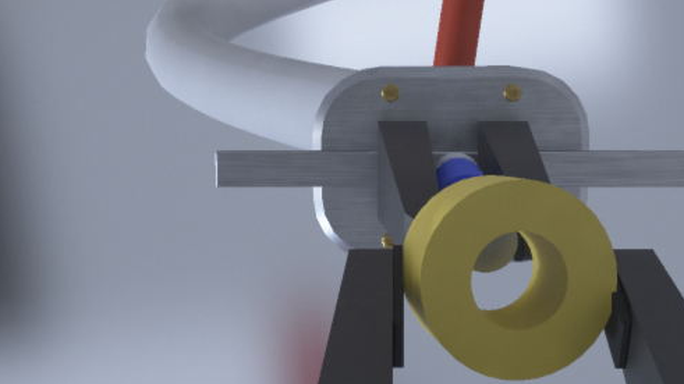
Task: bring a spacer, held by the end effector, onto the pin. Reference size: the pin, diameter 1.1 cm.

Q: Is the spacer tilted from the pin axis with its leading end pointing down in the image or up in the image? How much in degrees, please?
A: down, 5 deg
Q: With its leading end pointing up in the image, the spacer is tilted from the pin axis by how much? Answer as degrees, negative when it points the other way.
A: -5
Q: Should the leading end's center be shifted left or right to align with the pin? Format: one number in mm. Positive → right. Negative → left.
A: 0.5
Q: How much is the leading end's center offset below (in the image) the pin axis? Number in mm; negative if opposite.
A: 1.5
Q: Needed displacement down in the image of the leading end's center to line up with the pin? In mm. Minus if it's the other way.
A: -1.5
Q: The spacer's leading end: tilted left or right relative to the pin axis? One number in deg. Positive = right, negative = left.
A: -9
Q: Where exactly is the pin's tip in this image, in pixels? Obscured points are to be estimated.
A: (485, 241)
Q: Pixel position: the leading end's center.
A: (489, 265)
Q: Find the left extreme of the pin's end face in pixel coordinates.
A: (453, 241)
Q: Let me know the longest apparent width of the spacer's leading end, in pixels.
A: 181 px
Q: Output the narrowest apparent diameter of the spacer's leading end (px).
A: 175 px
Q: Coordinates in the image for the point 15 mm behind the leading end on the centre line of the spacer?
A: (514, 278)
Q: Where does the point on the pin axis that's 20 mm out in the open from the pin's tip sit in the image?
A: (496, 265)
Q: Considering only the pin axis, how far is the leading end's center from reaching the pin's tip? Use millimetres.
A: Can't tell exactly from nearly end-on: about 11 to 30 mm. A side view would help.
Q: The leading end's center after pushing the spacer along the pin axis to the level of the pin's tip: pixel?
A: (482, 249)
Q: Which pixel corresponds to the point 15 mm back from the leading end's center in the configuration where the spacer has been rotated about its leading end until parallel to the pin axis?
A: (498, 286)
